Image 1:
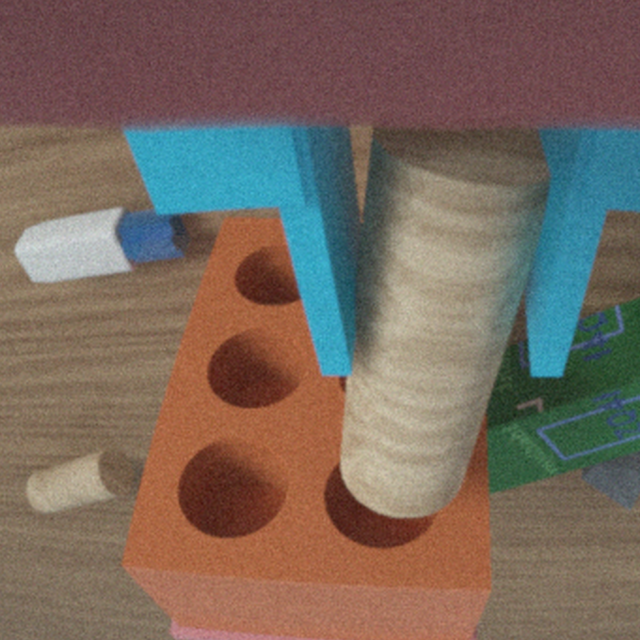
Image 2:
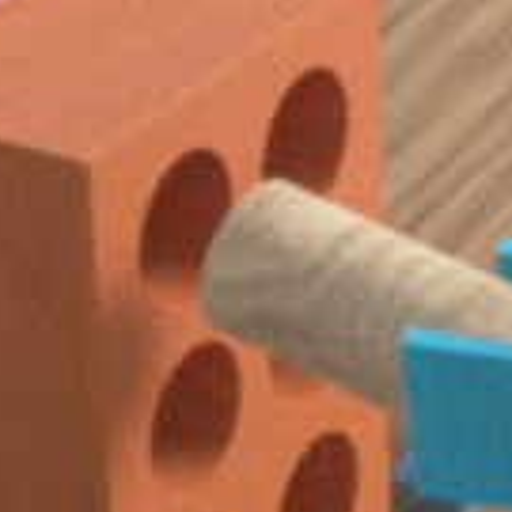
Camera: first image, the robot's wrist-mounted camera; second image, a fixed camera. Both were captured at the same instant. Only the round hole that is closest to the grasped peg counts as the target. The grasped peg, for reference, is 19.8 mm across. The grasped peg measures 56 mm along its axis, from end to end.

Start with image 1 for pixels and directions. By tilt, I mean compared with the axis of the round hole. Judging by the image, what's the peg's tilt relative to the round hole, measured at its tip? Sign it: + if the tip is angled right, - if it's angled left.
-5°
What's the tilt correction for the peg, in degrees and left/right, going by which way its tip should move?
5° right
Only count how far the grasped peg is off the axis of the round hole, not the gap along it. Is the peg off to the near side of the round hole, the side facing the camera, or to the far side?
near
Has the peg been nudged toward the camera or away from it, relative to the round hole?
Toward it
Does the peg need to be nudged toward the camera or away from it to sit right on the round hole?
Away from it
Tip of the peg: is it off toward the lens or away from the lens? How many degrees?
Toward the lens, 7°
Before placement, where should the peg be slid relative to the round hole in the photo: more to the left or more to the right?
It should be slid more to the left.
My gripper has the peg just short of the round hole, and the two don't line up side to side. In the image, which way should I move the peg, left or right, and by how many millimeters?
Left, 3 mm
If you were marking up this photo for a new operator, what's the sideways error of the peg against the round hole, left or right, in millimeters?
Right, 3 mm
